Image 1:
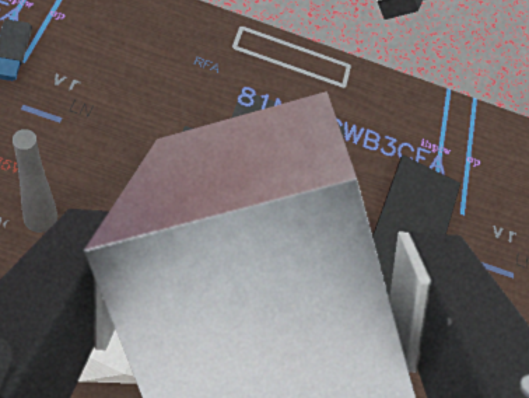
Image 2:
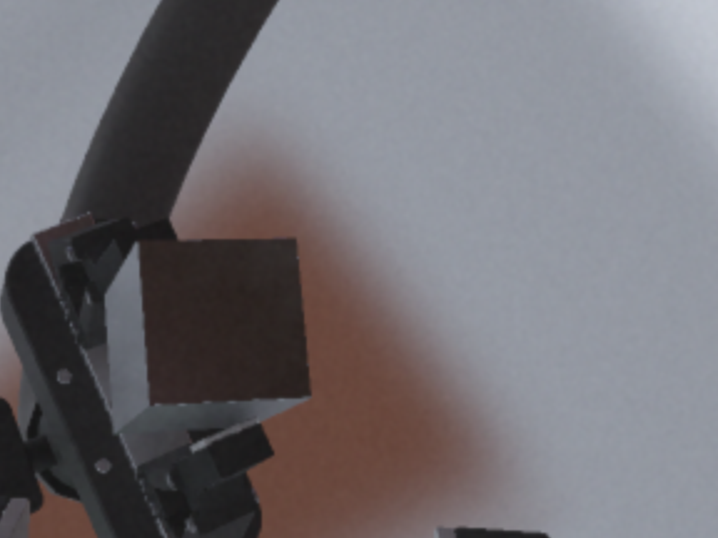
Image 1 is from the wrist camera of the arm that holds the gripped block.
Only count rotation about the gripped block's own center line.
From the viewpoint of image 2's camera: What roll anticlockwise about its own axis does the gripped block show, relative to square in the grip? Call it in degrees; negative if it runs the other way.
-20
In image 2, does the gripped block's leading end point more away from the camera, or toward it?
Toward
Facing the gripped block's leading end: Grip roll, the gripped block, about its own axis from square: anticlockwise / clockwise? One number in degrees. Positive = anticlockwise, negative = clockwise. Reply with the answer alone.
-20
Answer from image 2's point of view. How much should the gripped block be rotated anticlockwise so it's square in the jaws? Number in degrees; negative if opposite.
20
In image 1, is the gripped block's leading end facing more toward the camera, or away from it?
Away
